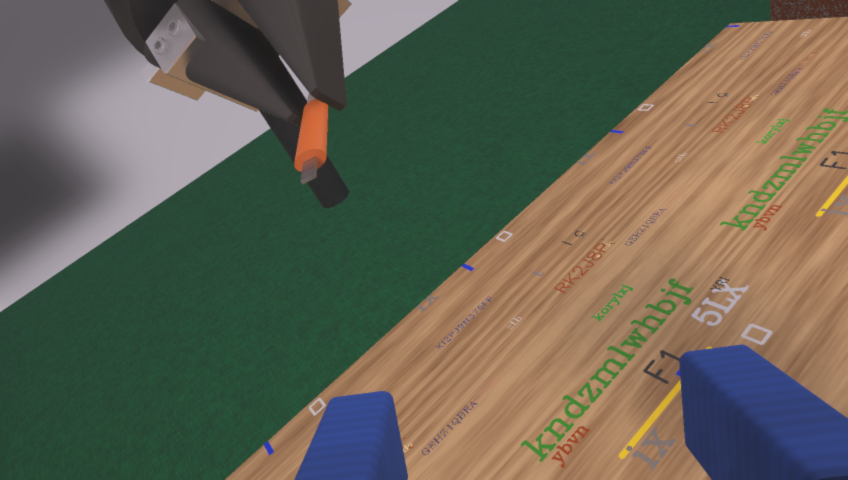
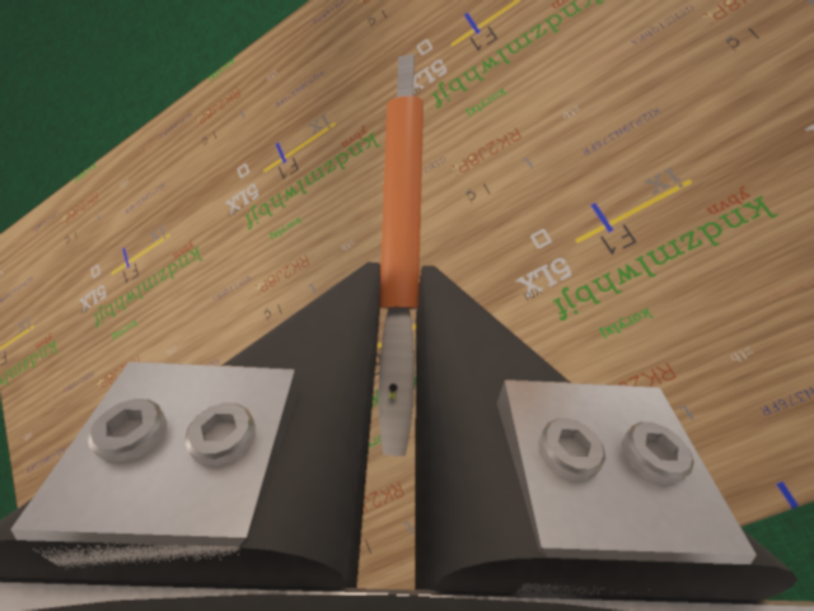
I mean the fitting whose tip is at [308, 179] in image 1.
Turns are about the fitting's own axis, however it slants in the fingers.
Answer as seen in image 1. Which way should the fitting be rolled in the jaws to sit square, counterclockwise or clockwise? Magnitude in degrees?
Counterclockwise, 19°
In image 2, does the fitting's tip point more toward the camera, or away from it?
Away
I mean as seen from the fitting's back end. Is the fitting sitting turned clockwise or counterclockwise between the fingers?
Counterclockwise
